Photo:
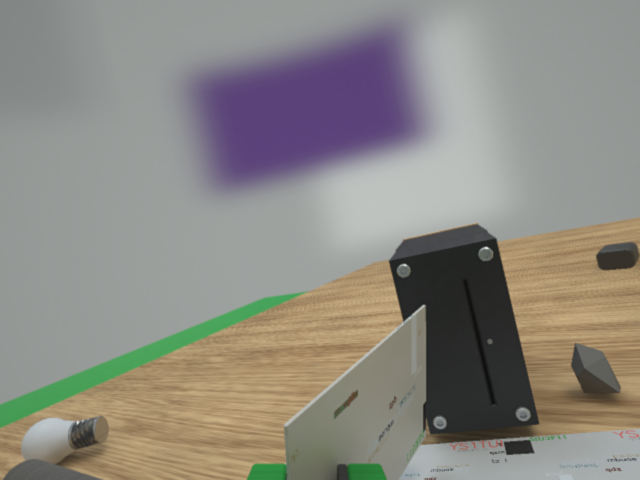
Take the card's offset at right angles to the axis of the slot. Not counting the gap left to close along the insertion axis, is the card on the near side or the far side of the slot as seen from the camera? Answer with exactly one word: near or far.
far
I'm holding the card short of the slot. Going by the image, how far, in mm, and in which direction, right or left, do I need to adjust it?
22.2 mm, right
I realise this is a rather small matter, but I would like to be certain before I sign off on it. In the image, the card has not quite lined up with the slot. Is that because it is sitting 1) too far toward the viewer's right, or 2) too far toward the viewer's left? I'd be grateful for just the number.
2
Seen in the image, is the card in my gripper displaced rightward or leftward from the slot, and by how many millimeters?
Leftward, 22.2 mm
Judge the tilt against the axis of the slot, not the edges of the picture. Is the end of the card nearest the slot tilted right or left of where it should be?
right
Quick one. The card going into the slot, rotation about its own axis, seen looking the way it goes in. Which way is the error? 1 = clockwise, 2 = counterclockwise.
1
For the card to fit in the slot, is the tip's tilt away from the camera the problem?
No
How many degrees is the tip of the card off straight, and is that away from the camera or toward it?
3°, toward the camera
